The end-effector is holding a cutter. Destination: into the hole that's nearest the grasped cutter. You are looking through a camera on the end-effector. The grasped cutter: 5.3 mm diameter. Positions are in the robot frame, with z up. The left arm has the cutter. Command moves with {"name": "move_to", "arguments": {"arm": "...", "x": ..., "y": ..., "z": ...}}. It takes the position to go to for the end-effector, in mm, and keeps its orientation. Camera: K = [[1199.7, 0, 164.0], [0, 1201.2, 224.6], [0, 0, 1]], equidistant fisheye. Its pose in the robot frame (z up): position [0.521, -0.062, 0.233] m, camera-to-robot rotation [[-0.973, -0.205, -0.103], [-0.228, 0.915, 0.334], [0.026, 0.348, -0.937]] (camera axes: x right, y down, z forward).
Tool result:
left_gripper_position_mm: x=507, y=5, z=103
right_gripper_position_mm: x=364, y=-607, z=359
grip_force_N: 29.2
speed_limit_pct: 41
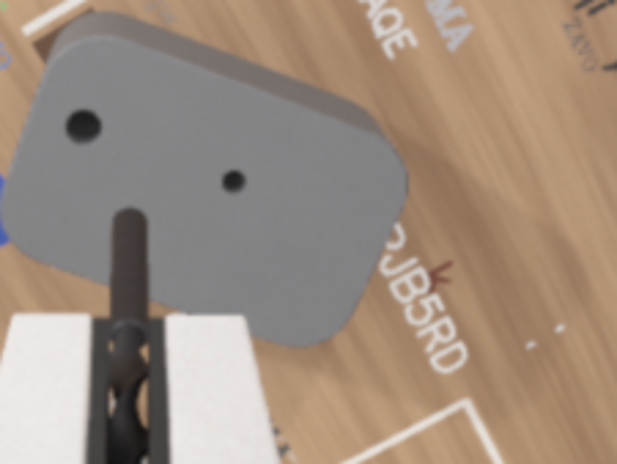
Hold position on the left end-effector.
{"name": "move_to", "arguments": {"arm": "left", "x": 507, "y": 5, "z": 103}}
